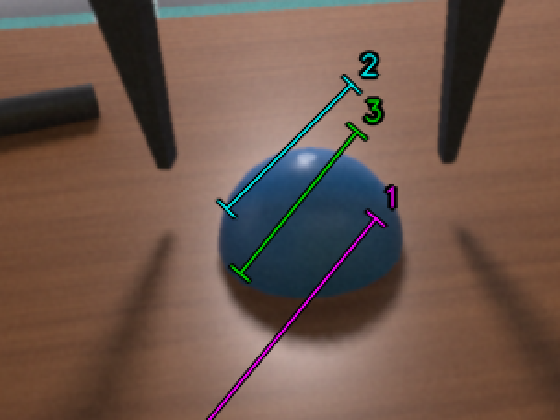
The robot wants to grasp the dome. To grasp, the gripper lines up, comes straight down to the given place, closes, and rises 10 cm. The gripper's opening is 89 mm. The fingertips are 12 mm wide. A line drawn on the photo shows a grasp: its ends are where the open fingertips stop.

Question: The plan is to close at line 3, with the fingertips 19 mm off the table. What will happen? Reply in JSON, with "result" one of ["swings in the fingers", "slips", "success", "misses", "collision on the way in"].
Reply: {"result": "slips"}
